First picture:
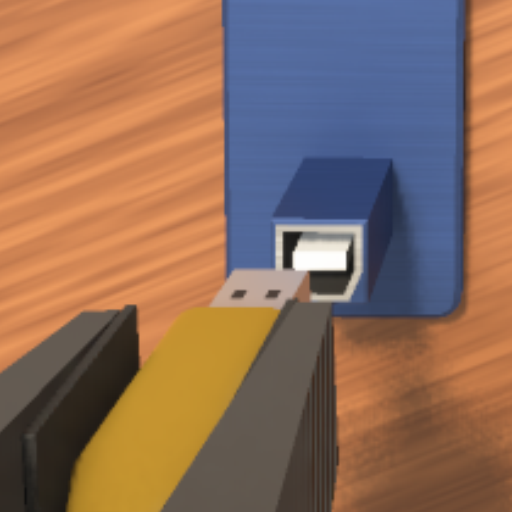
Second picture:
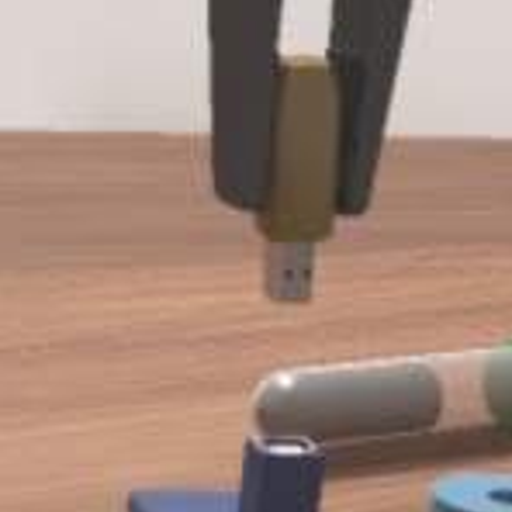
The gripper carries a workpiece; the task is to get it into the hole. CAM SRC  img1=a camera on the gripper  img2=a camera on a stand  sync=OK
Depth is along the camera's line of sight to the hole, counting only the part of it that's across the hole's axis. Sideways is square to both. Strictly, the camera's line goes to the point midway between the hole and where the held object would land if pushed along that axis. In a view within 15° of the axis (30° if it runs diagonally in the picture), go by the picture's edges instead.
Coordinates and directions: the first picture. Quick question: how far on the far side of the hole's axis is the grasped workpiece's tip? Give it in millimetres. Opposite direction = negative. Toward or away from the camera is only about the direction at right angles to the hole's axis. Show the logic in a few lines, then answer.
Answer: The first picture: leading end at (274, 299), hole at (319, 263)
The second picture: leading end at (289, 298), hole at (285, 445)
Let g be the gap along the axis, d the offset away from the first picture's camera, and s the offset to the right in the first picture
s ≈ -2.8 mm
In the first picture it looks 5.1 mm out along the axis: 0.43 g + 0.9 d + 0.01 s = 5.1
In the second picture it looks 25.7 mm out along the axis: 0.96 g - 0.26 d - 0.02 s = 25.7
Solving: g = 25.0 mm, d = -6.3 mm
=> -6.3
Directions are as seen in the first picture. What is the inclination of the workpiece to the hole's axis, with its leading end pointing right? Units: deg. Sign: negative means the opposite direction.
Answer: +3
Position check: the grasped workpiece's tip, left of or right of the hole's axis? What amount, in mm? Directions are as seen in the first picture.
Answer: Left, 2.8 mm
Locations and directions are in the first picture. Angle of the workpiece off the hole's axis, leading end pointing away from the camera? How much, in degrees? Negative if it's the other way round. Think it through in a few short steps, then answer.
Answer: Leading end at (274, 299)
30 mm back along its center line: (175, 466)
If it were straight, that would be at (202, 448)
The difference has a component of 27.2 px away from the camera
At about 10.62 px/mm, that's 27.2 / 10.62 = 2.6 mm
Its back end leans asin(2.6 / 30) = 5° that way, so its leading end points towards the camera
=> -5
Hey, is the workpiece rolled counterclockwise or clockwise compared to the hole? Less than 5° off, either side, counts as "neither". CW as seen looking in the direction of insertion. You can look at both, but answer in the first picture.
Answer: neither
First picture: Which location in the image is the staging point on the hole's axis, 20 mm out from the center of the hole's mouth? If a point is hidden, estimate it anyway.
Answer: (285, 338)
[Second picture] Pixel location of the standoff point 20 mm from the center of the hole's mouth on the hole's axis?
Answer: (298, 335)
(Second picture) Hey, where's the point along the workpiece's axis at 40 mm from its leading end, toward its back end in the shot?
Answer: (301, 75)
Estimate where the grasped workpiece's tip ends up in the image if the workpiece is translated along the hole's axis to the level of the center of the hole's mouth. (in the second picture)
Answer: (274, 434)
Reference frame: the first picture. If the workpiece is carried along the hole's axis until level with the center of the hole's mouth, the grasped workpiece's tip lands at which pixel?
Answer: (317, 210)
